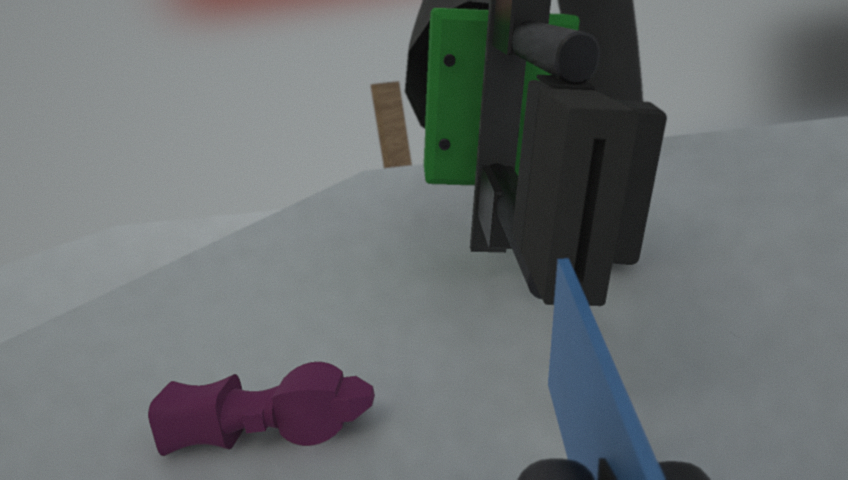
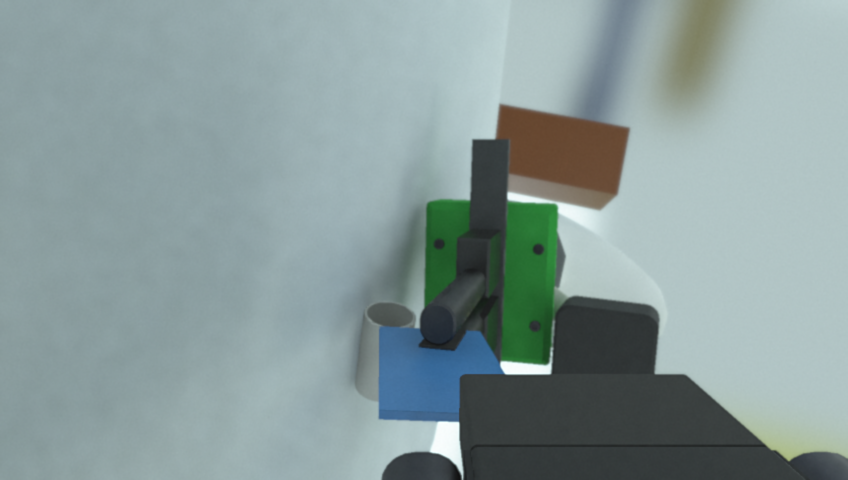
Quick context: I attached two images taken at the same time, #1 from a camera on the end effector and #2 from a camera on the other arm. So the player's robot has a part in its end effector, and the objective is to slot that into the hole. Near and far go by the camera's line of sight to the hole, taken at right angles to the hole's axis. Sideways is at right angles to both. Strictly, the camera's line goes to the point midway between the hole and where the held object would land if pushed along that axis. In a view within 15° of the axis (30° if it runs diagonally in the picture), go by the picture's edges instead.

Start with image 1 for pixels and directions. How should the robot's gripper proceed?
Tilt the part's rear end 4° to the right and 2° nearer to the camera, pivoting on its leading end. Roll it 4° clockwise, as seen from its rear end. Move the part 17.3 mm to the right and 14.5 mm nearer to the camera. Then push it straight in.
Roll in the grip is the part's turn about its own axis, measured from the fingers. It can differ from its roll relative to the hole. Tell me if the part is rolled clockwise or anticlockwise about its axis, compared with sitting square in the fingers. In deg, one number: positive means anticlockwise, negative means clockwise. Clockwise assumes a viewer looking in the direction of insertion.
3
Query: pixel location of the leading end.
(557, 324)
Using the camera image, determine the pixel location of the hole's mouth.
(588, 213)
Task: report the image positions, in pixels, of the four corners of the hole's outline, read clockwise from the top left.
(594, 138), (606, 139), (583, 282), (572, 282)
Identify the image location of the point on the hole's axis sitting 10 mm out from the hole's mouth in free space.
(602, 231)
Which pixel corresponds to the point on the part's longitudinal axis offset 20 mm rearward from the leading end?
(578, 387)
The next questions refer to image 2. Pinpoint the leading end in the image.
(455, 417)
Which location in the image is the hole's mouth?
(573, 409)
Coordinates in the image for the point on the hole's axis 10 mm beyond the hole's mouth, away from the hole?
(561, 388)
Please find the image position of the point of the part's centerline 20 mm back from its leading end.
(445, 383)
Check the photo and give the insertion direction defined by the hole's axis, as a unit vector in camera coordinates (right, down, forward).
[0.00, 0.16, -0.99]
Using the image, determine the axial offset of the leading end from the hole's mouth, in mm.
8.1
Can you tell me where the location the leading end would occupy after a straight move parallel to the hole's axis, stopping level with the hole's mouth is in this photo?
(457, 436)
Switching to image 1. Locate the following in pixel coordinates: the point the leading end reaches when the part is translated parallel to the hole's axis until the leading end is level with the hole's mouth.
(548, 305)
